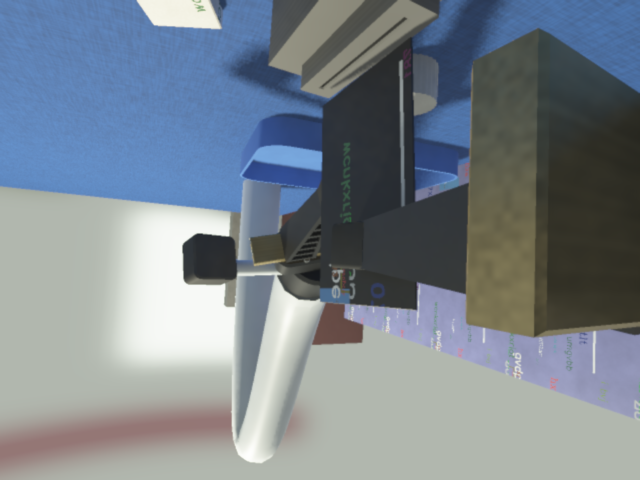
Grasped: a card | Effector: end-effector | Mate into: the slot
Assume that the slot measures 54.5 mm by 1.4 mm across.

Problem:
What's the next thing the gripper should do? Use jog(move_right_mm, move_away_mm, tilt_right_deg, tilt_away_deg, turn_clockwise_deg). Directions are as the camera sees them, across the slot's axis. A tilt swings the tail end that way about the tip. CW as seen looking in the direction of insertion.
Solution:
jog(-1.7, -4.0, -3, 3, -3)
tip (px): [360, 76]
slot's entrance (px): [356, 59]
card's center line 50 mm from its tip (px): [360, 205]
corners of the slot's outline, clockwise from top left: [321, 87], [402, 20], [405, 22], [324, 87]
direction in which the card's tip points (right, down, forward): [0.01, -0.99, 0.12]
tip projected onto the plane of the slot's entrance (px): [360, 65]
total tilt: 5°
